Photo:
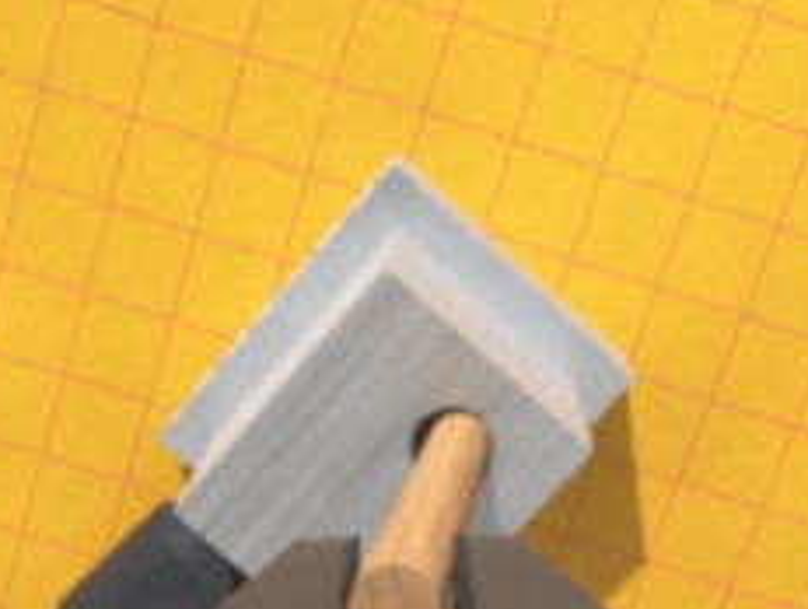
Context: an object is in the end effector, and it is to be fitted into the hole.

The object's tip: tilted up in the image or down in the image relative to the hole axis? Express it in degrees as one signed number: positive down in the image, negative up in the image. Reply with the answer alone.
5
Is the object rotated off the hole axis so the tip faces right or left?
right
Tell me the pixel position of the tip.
(459, 443)
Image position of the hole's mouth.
(450, 448)
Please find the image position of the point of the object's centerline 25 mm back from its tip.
(440, 492)
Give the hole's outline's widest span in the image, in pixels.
81 px
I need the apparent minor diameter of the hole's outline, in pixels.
77 px
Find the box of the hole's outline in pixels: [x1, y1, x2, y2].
[410, 409, 491, 487]
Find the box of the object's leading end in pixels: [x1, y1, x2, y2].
[429, 414, 489, 473]
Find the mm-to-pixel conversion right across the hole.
9.6
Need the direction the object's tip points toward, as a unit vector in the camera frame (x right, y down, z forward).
[0.13, -0.22, 0.97]
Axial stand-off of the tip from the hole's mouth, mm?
Can't tell exactly from nearly end-on: roughly 0 to 14 mm. A side view would help.
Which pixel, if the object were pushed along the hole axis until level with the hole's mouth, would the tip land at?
(459, 442)
